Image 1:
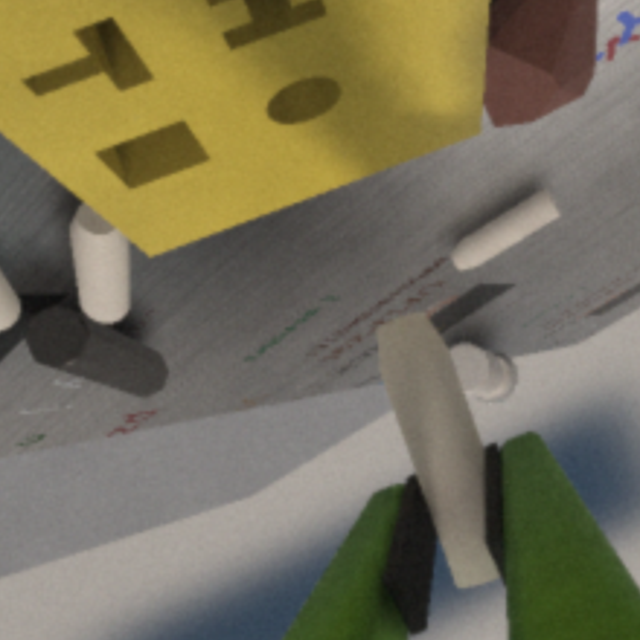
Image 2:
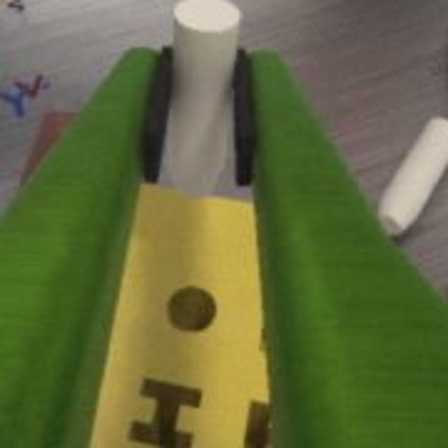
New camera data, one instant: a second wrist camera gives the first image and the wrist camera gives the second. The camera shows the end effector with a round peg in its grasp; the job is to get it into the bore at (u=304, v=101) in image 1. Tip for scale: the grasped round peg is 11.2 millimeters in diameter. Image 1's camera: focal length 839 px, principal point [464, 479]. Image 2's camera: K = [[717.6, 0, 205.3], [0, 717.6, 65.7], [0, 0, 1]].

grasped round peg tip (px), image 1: [400, 321]
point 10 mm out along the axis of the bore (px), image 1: [329, 165]
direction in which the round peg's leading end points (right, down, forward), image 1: [-0.33, -0.94, -0.07]
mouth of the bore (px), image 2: [191, 309]
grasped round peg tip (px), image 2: [194, 185]
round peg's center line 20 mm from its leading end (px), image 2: [199, 111]
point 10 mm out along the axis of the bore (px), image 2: [191, 285]
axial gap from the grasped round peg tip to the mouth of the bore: 32.7 mm
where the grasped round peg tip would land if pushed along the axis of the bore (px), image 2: [193, 273]
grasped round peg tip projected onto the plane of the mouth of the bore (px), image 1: [324, 125]
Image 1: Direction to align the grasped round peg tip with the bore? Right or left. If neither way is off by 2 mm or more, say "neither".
neither
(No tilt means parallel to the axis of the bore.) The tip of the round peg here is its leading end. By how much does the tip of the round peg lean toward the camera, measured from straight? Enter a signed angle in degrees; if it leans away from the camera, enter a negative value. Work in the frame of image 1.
6°
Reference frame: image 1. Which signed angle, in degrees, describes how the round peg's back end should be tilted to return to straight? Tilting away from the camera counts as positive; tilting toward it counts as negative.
-6°
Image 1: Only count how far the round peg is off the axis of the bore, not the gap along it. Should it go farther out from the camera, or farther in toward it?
Farther in toward the camera, 8.9 mm.
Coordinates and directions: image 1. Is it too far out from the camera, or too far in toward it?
Too far out from the camera, 8.9 mm.
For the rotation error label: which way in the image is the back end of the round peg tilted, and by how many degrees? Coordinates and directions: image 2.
Right, 3°
